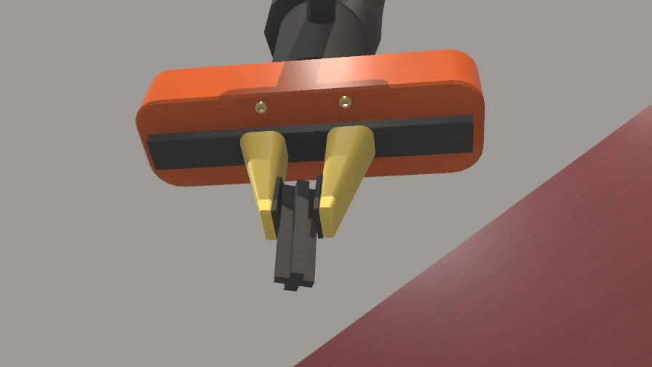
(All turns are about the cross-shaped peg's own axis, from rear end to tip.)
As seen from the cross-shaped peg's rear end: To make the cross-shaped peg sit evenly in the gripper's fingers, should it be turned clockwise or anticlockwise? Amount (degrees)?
21 degrees clockwise

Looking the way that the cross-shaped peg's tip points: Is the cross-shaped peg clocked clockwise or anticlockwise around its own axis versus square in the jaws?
Anticlockwise

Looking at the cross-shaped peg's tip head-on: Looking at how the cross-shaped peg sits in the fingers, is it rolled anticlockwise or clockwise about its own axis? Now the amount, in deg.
21 degrees clockwise
